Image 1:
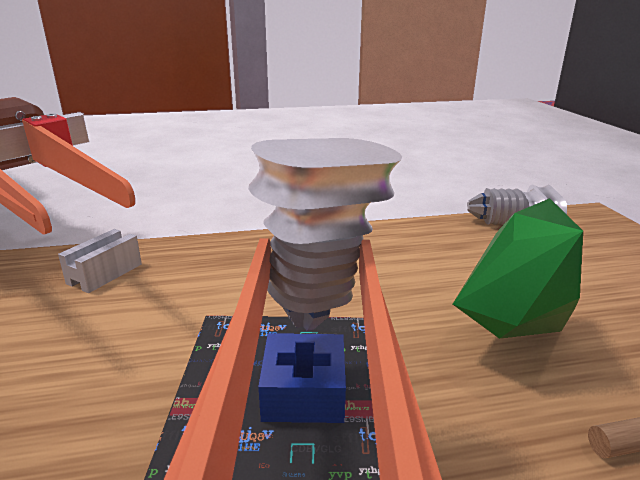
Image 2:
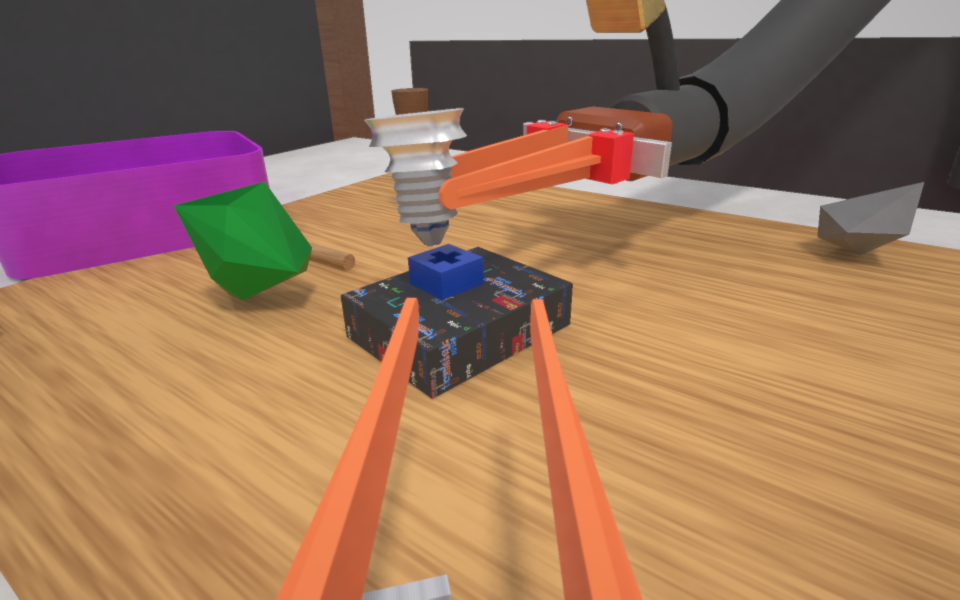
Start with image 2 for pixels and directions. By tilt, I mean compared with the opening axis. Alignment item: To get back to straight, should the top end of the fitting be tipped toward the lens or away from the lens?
The top end should be tipped 5° toward the lens.

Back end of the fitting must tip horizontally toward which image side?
Right

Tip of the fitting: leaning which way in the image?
Right

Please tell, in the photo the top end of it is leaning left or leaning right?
left

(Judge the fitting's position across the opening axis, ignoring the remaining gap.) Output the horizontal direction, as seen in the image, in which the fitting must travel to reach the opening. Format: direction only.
right

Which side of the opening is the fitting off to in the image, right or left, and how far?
Left, 5.4 mm

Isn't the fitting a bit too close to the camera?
Yes

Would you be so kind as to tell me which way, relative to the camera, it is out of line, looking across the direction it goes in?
Toward the camera
